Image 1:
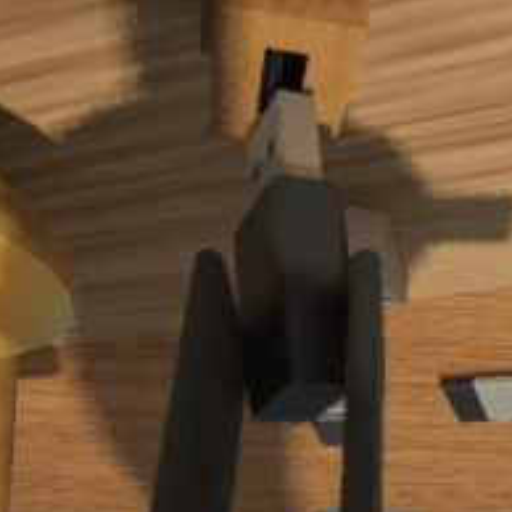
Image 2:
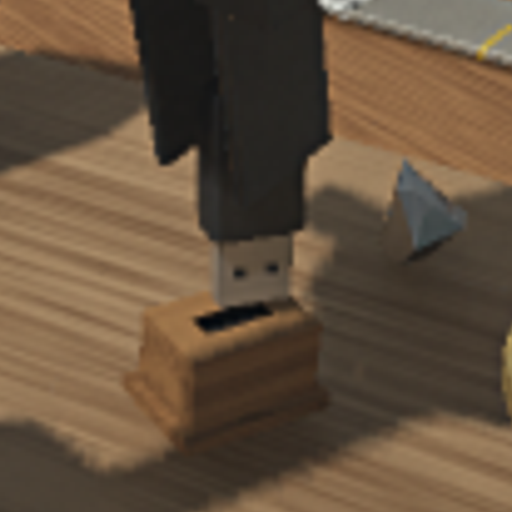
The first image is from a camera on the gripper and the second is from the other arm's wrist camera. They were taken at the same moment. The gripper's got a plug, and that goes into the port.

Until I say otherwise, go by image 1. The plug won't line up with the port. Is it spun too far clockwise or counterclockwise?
It's spun 15° too far clockwise.
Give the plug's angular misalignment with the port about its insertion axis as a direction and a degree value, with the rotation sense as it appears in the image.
clockwise 15 deg
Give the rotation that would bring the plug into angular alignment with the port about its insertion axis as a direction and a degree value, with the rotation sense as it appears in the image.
anticlockwise 15 deg
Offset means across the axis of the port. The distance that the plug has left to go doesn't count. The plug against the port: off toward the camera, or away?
away
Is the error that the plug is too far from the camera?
Yes
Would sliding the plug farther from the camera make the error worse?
Yes
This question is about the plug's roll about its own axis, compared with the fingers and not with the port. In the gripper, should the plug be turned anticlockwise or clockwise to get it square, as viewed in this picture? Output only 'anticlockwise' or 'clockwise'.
anticlockwise
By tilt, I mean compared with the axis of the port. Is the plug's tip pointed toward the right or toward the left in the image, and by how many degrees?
Toward the left, 7°
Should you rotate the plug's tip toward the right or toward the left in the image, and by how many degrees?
Toward the right, 7°
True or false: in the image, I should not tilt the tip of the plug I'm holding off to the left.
True
